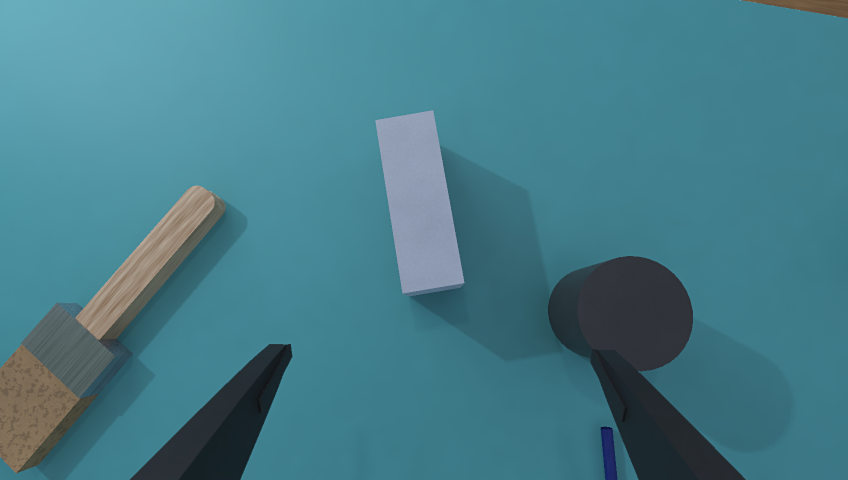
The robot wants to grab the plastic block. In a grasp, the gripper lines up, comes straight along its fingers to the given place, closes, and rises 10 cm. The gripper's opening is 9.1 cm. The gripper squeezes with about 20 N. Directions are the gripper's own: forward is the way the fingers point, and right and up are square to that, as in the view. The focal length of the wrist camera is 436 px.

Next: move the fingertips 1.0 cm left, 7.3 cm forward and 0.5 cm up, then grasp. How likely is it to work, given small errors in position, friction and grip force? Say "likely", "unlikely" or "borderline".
borderline

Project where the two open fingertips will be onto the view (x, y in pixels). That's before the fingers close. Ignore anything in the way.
(319, 245) and (518, 247)
